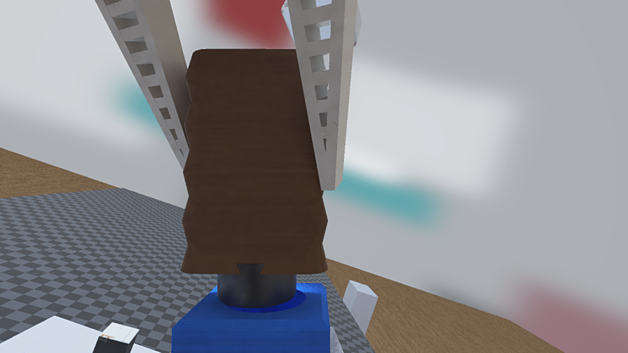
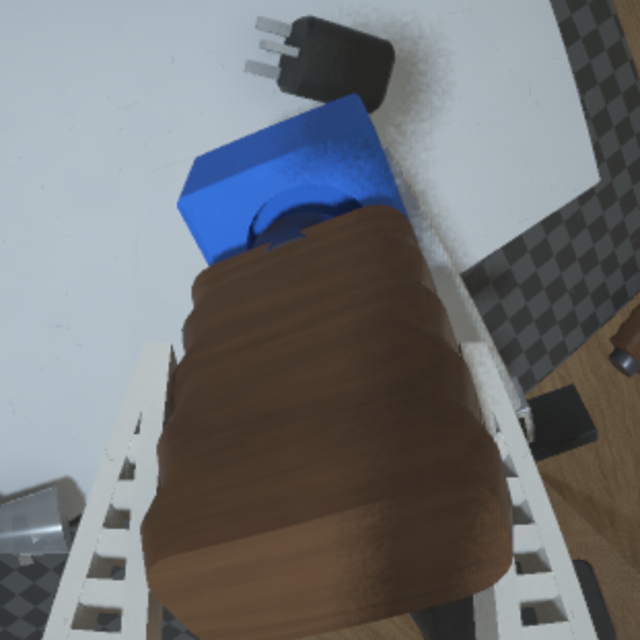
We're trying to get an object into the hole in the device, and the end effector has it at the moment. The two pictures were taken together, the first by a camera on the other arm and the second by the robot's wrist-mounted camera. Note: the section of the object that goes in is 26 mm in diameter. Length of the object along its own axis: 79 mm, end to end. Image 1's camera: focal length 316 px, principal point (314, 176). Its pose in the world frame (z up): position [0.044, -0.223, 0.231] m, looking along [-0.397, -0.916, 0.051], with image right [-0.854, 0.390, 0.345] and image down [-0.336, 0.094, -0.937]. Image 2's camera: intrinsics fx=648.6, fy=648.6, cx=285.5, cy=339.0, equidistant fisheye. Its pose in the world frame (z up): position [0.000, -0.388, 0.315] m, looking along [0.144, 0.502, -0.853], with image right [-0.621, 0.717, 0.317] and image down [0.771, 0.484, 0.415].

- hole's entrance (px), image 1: (265, 297)
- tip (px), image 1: (257, 294)
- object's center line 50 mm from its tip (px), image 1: (259, 146)
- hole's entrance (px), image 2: (312, 245)
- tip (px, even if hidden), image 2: (308, 265)
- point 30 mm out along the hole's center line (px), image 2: (318, 320)
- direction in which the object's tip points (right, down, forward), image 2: [-0.01, -0.56, 0.83]
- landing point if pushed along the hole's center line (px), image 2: (308, 261)
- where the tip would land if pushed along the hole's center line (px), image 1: (257, 300)
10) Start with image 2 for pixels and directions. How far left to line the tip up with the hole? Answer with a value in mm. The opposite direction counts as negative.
-1.1
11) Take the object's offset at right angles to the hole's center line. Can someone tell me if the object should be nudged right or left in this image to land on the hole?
It should be nudged right.
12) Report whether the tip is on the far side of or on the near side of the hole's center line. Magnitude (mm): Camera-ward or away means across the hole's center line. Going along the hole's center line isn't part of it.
far side, 3.7 mm
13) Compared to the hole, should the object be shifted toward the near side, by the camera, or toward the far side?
Toward the near side, 3.7 mm.
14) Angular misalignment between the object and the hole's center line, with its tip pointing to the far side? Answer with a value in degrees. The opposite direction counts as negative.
0
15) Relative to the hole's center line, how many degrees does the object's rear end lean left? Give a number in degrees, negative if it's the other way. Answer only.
0
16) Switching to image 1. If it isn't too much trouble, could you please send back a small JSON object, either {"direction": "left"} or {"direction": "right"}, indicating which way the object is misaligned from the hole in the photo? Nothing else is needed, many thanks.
{"direction": "left"}
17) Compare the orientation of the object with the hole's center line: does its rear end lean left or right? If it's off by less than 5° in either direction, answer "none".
none
